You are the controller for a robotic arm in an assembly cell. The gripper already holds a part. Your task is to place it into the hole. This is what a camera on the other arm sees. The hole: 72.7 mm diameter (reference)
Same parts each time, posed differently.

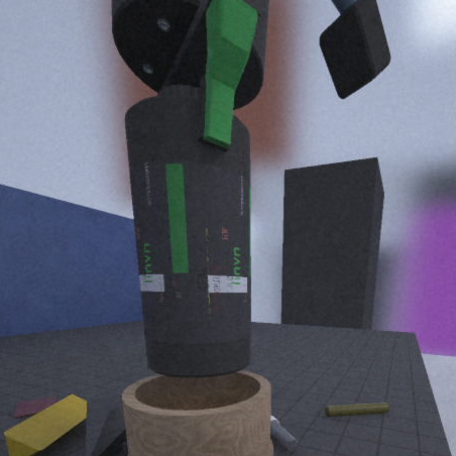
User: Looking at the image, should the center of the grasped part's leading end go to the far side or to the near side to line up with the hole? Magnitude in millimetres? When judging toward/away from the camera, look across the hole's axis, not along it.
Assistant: 20 mm to the near side

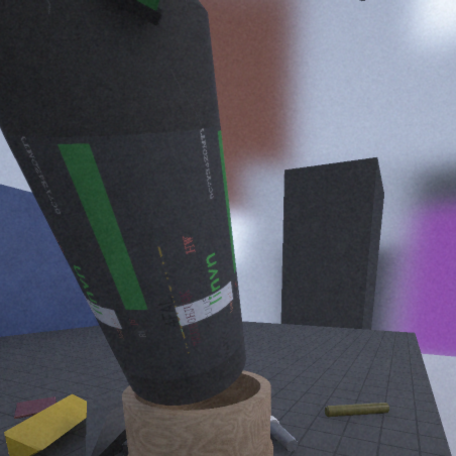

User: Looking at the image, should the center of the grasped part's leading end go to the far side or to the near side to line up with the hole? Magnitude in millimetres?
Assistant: 4 mm to the far side

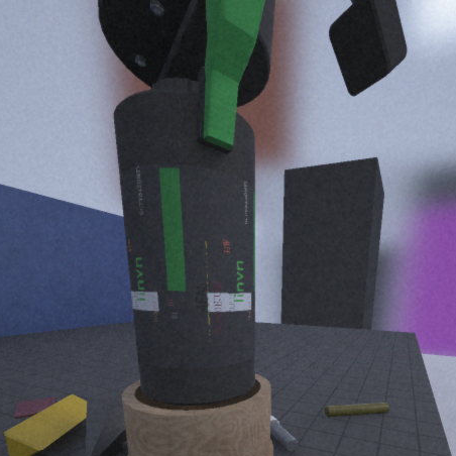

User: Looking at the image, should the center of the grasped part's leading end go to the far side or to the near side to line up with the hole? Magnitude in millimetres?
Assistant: 0 mm

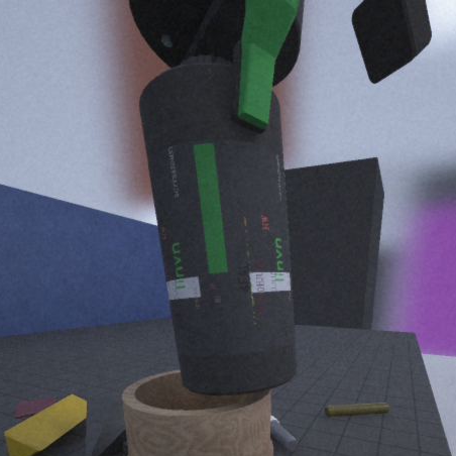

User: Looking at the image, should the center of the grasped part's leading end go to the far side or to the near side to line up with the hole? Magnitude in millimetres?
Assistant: 10 mm to the far side

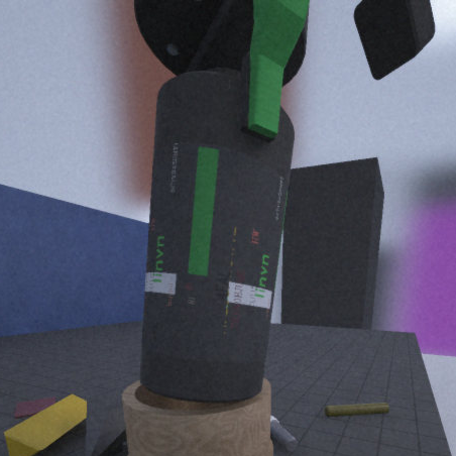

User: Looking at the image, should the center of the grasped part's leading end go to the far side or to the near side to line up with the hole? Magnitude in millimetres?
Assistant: 13 mm to the far side

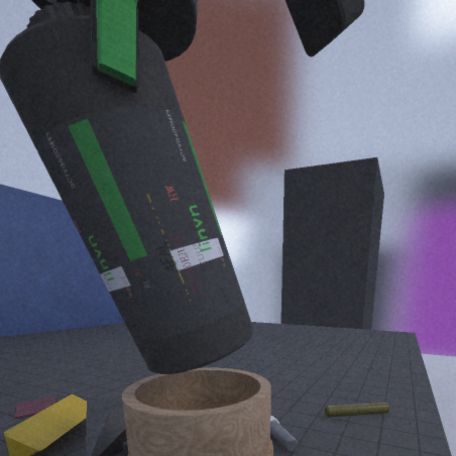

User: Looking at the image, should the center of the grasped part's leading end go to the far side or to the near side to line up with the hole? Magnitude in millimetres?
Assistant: 5 mm to the near side

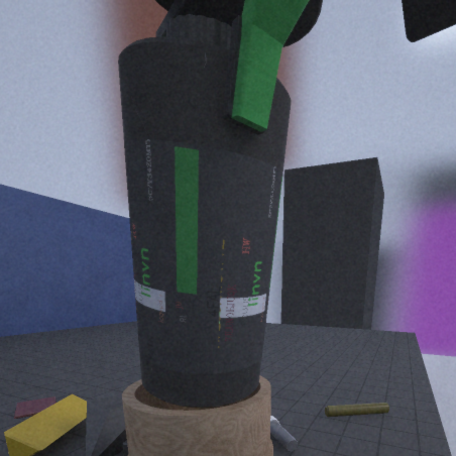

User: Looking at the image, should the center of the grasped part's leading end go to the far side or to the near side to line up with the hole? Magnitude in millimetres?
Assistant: 5 mm to the far side

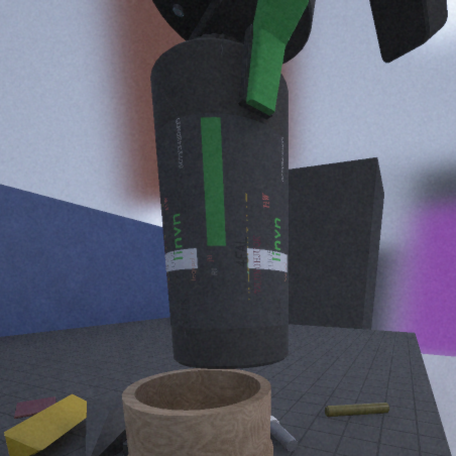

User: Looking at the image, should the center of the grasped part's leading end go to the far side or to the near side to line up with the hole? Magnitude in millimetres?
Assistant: 5 mm to the far side
